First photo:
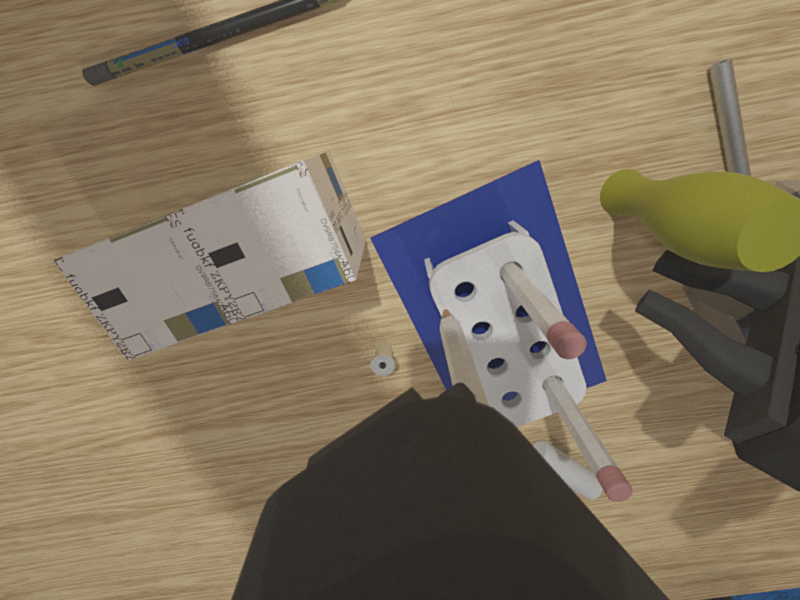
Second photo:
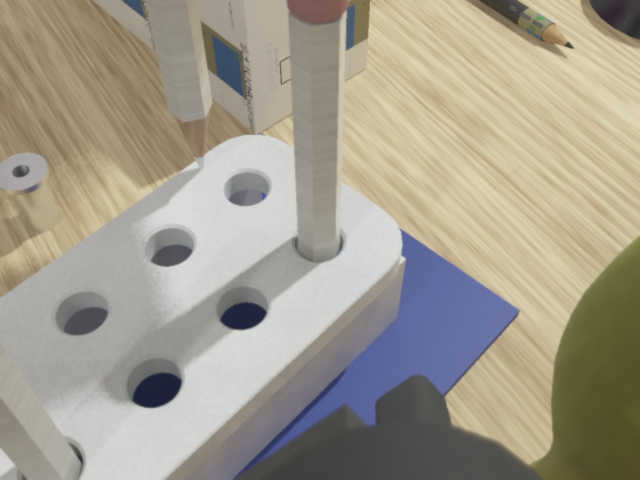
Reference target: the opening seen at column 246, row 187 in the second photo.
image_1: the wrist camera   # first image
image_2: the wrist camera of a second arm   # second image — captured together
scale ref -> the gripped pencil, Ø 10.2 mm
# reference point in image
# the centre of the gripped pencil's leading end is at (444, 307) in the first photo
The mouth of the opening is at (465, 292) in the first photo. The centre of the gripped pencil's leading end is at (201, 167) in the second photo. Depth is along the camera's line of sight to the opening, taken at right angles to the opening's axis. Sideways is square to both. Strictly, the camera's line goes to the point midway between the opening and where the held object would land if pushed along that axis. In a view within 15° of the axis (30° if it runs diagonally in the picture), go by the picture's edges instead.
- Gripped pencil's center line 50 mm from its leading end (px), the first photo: (459, 358)
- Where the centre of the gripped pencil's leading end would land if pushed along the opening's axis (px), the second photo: (201, 168)
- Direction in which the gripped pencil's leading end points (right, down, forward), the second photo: [-0.01, 0.61, 0.79]
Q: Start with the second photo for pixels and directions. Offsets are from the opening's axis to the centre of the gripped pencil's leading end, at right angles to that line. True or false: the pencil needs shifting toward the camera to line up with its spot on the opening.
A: True
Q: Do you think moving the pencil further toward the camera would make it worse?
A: No
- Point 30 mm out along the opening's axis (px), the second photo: (234, 93)
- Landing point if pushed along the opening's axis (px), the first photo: (444, 307)
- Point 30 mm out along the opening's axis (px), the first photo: (476, 318)
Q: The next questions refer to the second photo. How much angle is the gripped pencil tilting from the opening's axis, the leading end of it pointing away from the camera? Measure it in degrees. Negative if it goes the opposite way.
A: 0
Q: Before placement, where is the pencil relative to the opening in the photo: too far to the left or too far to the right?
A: It's too far to the left.
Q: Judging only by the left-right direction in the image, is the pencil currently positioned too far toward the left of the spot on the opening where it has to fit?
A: Yes
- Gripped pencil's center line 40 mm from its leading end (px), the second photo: (177, 35)
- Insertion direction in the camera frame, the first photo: [-0.01, -0.39, 0.92]
